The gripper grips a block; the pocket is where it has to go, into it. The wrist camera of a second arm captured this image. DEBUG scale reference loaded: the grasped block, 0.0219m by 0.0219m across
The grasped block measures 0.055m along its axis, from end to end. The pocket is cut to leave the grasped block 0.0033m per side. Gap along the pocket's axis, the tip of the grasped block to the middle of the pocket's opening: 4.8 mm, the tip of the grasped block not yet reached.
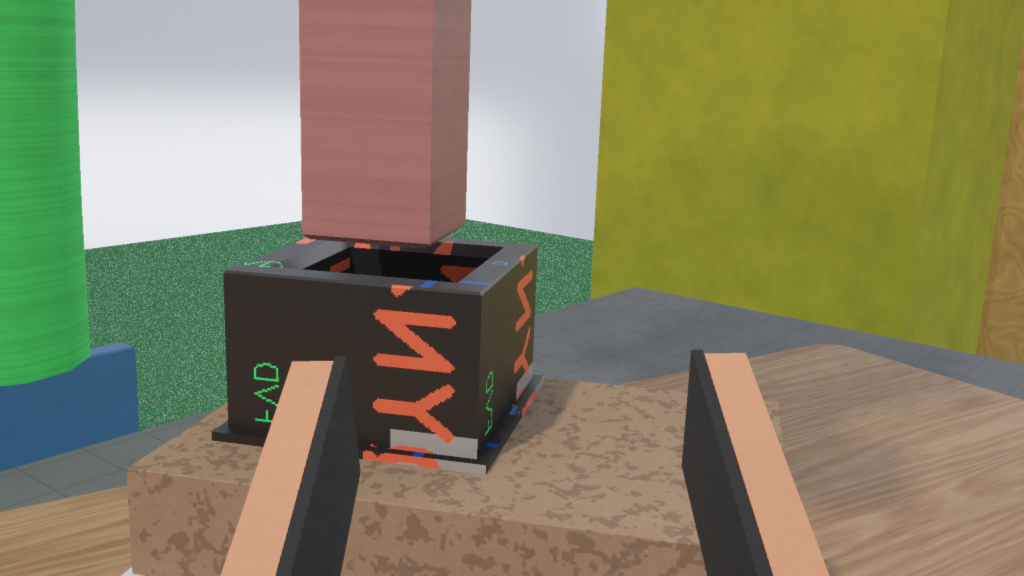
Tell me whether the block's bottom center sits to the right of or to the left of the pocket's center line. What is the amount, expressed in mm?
1 mm left
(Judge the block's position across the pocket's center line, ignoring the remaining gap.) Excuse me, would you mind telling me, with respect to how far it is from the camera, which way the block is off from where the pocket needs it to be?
Too near the camera
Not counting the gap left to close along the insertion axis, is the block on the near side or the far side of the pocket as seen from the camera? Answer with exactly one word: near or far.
near
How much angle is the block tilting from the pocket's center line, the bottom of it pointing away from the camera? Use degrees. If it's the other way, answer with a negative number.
0
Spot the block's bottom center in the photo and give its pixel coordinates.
(387,233)
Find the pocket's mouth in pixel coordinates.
(394,256)
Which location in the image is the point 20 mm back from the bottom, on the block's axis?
(388,116)
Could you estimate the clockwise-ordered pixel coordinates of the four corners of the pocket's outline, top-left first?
(285,265), (349,236), (491,248), (449,279)
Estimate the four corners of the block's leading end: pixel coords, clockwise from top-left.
(309,239), (354,220), (459,228), (425,248)
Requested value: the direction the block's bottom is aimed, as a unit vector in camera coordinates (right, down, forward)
[-0.04, 0.97, 0.23]
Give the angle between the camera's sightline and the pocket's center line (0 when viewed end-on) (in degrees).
78
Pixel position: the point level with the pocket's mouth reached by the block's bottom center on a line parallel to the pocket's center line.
(387,260)
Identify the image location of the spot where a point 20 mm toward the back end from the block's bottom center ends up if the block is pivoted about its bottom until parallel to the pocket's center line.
(388,116)
